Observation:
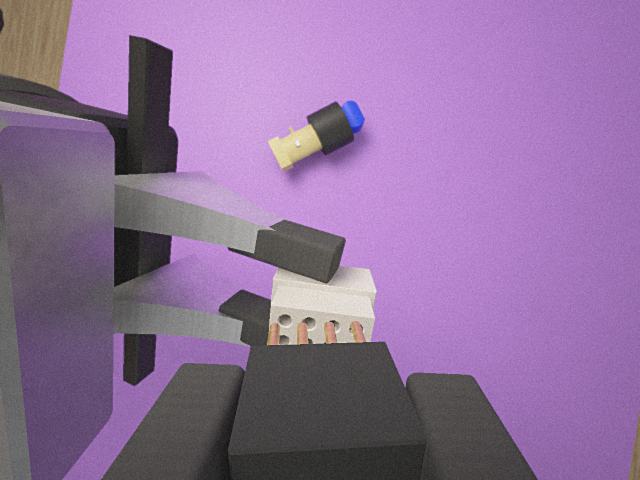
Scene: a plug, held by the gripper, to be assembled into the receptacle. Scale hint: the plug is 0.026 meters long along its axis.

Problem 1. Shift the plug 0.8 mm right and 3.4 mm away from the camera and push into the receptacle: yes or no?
No. Swing the plug's rear end 6.5° left, pivoting on its leading end. Turn it 5.9° clockwise, as seen from its rear end. Then make that move, and push it straight in.
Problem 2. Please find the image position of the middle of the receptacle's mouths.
x=319, y=335
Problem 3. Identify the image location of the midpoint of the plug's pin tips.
x=315, y=337
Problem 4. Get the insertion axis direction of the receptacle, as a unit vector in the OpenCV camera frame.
[0.04, -0.29, 0.96]
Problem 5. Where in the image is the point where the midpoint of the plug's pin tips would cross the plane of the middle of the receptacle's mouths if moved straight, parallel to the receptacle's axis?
x=316, y=321
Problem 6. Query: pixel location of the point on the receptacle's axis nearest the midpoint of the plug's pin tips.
x=318, y=353
